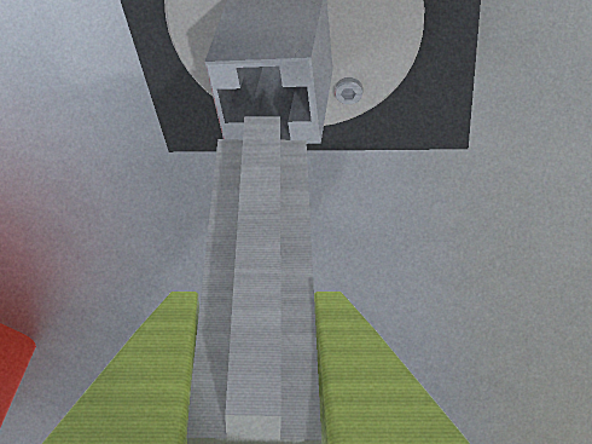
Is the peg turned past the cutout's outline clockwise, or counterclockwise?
clockwise

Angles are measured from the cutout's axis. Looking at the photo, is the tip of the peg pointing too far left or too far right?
It's pointing too far left.

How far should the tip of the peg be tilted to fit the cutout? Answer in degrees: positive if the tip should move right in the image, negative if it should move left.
+7°

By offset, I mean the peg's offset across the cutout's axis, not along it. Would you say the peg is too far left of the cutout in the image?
No

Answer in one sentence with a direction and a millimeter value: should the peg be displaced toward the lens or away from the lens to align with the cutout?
It should be displaced 1.9 mm away from the lens.

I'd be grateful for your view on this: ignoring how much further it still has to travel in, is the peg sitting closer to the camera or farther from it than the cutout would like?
closer

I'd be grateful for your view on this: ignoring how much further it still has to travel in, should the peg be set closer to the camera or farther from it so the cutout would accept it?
farther

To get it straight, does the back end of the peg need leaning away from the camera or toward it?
Away from the camera
